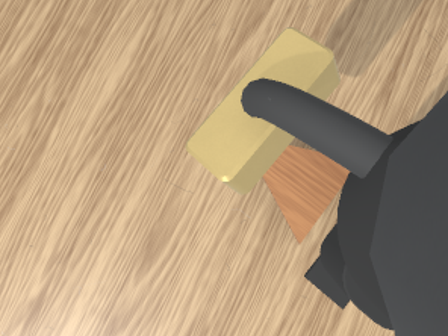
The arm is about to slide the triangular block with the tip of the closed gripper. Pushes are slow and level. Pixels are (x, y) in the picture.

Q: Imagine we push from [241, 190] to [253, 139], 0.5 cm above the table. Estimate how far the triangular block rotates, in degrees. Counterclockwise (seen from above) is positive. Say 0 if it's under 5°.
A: -20

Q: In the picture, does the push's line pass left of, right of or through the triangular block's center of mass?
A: Left of it

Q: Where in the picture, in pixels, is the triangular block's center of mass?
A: [298, 179]
